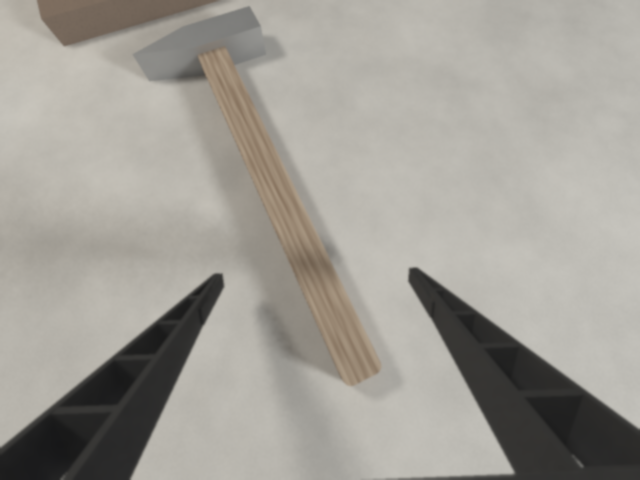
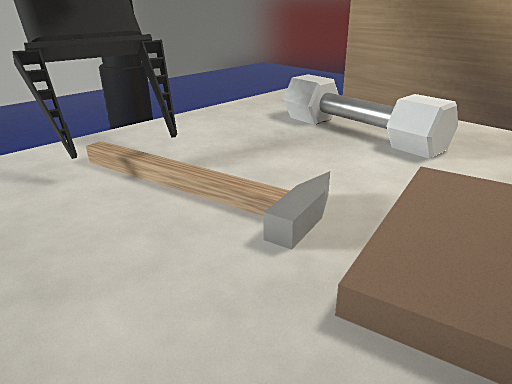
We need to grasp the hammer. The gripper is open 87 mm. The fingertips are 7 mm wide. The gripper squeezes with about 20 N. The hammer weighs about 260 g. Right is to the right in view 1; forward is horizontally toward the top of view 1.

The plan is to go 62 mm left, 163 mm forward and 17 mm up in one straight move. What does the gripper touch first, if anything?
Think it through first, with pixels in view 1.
Path of the gripper's tip: [316, 277] to [213, 1]
Height above the table: 23 mm to 39 mm
Nothing is in the way.
Answer: Nothing
